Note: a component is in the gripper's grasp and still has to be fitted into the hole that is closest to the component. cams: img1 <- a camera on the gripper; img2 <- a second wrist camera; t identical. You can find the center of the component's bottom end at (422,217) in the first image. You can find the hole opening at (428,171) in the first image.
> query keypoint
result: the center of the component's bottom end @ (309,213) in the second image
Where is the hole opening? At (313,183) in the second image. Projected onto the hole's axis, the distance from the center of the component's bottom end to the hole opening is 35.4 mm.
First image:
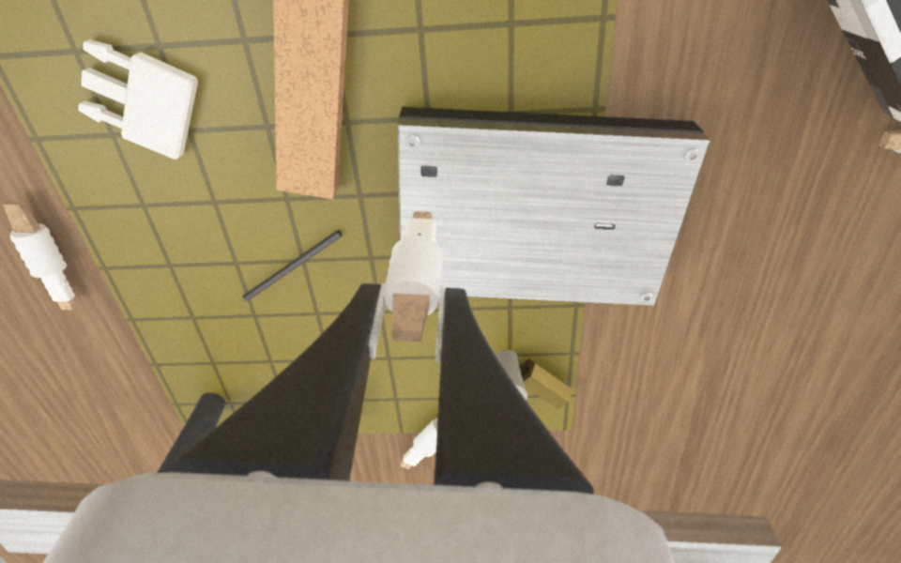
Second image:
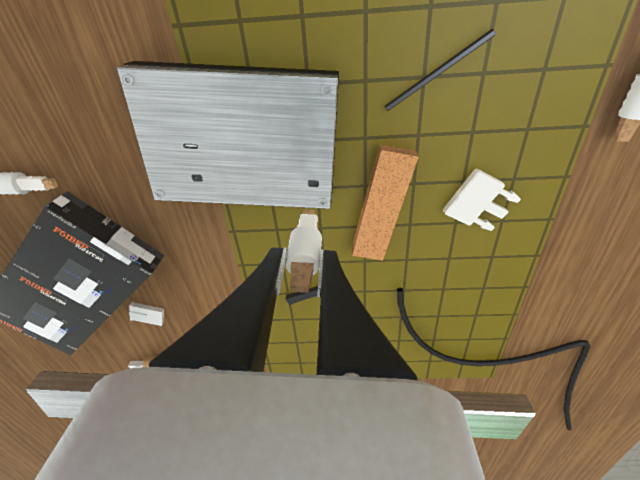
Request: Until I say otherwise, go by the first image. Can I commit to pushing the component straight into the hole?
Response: Yes. It's lined up and straight, so slide it straight in.
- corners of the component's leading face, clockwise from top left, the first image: (413,210), (432,211), (432,223), (413,222)
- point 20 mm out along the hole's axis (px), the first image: (425,195)
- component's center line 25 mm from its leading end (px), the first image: (416,258)
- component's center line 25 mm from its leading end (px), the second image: (305,239)
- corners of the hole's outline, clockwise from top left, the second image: (307,180), (318,180), (318,187), (307,187)
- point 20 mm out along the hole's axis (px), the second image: (311,199)
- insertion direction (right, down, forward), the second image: [0.03, -0.58, 0.81]
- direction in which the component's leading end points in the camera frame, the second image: [0.03, -0.58, 0.81]
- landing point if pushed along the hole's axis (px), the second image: (313,183)
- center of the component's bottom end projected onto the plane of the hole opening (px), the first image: (428,171)
